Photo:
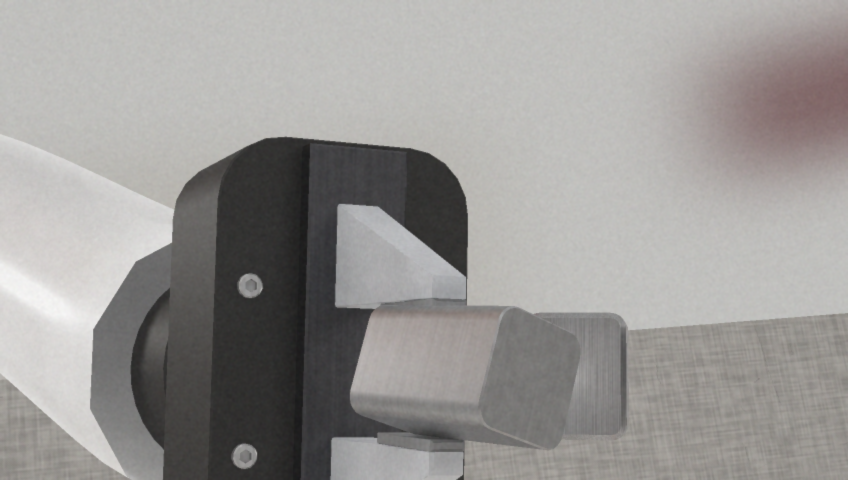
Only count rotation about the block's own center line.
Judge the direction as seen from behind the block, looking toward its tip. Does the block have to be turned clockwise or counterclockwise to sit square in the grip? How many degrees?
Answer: clockwise, 15.7°
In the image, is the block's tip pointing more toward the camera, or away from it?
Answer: toward
